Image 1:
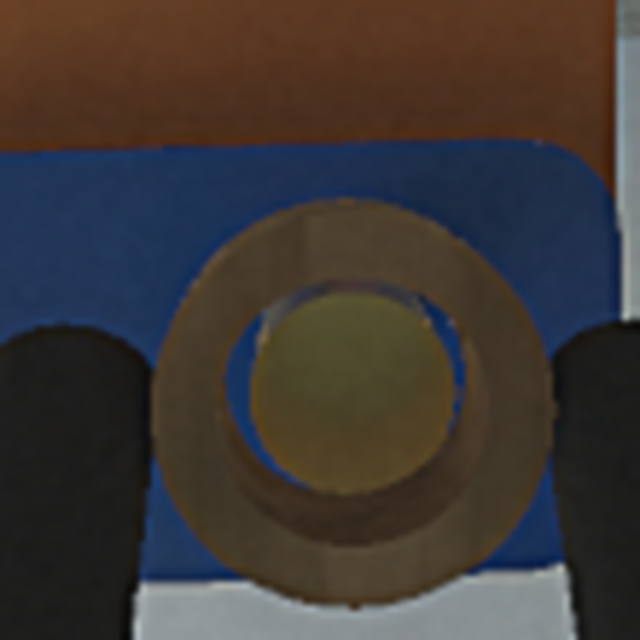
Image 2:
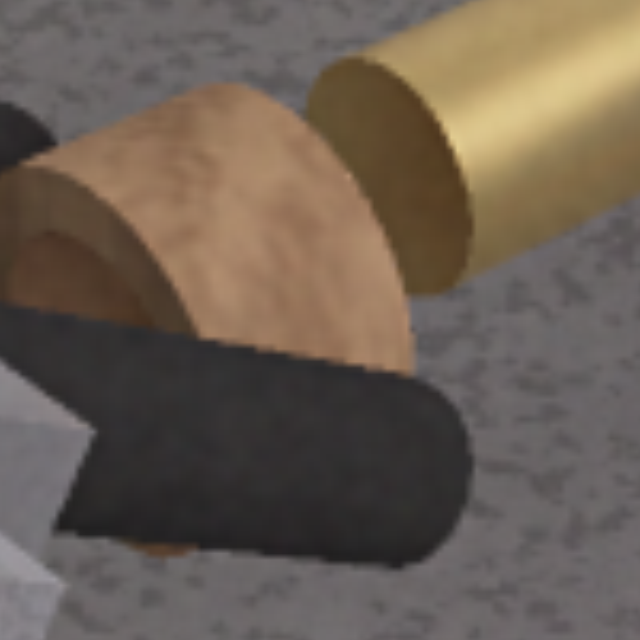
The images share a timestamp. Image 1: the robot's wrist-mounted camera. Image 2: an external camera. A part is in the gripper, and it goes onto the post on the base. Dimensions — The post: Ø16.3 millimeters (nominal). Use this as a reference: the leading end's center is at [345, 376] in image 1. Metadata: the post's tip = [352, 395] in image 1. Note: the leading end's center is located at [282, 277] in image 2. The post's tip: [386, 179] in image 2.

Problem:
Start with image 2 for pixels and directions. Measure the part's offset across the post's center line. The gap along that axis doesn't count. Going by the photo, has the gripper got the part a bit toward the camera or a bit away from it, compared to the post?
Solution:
A bit away from the camera, 2 mm.
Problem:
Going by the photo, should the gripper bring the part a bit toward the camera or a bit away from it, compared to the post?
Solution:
A bit toward the camera, 2 mm.
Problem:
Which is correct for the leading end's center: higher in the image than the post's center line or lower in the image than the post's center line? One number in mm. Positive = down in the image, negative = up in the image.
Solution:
3
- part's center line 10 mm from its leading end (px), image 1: [350, 399]
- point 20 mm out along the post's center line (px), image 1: [359, 446]
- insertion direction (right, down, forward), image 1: [-0.02, -0.15, 0.99]
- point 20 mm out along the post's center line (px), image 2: [149, 292]
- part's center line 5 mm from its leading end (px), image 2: [222, 306]
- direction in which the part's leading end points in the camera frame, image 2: [0.73, -0.46, 0.51]
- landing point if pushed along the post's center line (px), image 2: [392, 224]
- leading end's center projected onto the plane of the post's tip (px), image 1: [343, 356]
